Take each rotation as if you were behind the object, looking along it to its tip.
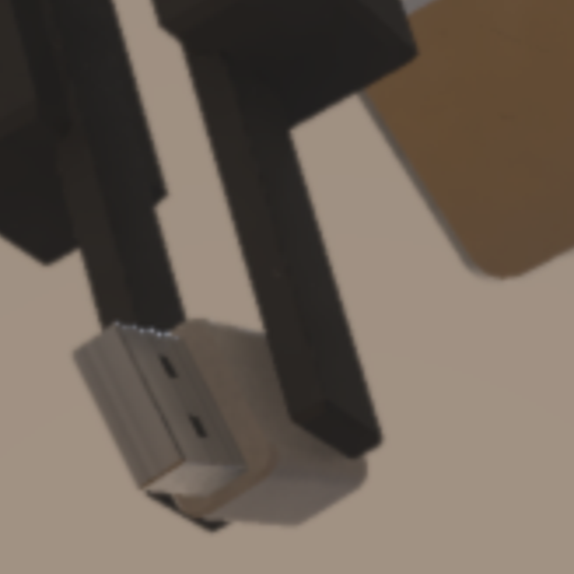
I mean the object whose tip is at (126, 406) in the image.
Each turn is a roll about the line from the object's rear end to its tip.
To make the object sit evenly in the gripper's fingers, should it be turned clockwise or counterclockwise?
counterclockwise
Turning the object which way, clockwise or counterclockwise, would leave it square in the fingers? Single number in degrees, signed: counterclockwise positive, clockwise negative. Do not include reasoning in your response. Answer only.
5
